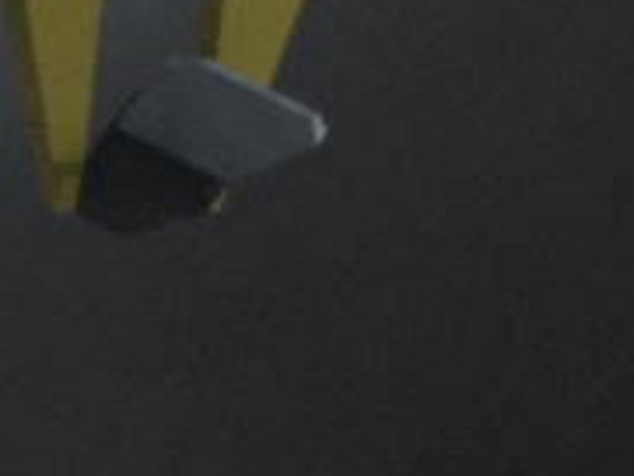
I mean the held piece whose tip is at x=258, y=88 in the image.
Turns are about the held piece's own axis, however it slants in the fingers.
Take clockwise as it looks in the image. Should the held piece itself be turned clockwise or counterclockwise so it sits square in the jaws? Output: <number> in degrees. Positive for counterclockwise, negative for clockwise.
26
